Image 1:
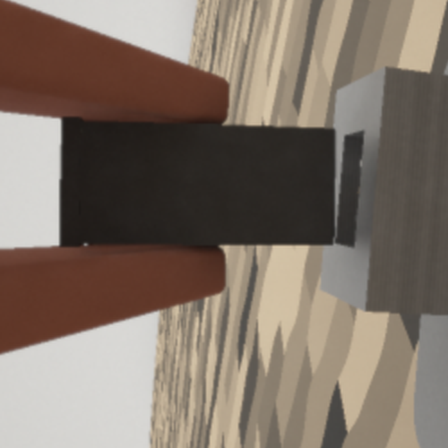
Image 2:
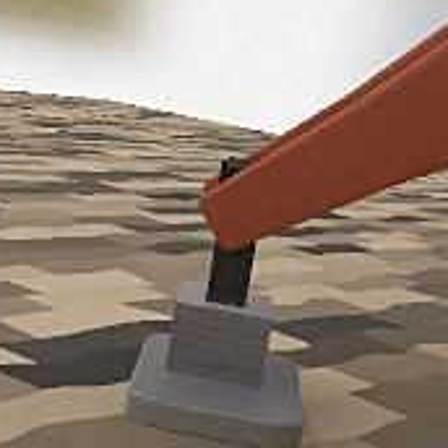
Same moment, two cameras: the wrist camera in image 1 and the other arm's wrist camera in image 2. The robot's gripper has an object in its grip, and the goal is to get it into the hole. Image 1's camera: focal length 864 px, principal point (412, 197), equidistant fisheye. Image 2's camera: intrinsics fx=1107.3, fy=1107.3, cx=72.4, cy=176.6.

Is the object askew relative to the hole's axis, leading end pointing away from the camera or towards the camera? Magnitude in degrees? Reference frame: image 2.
4 degrees away

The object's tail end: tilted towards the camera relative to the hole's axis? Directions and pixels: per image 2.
yes

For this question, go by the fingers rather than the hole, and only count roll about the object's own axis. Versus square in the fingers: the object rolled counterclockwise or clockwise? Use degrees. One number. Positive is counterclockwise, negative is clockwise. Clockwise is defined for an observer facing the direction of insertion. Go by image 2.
0

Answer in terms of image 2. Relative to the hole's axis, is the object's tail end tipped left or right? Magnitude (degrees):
0 degrees
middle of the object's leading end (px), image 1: (326, 187)
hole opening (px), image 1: (349, 189)
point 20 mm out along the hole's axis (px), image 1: (162, 172)
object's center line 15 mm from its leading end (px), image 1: (186, 184)
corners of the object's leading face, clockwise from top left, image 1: (319, 133), (337, 128), (335, 245), (317, 241)
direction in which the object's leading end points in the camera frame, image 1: [0.95, 0.02, 0.31]
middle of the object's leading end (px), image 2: (227, 287)
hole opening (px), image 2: (225, 298)
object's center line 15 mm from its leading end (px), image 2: (238, 221)
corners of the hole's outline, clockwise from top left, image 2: (207, 289), (245, 296), (245, 308), (204, 300)
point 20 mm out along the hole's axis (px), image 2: (241, 209)
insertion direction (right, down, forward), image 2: [-0.15, 0.98, 0.13]
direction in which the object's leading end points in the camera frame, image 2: [-0.13, 0.97, 0.20]
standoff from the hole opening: 2.4 mm
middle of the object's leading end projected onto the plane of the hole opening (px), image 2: (225, 298)
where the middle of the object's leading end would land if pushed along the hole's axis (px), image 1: (349, 189)

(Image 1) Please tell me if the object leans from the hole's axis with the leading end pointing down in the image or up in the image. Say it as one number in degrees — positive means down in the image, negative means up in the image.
-4
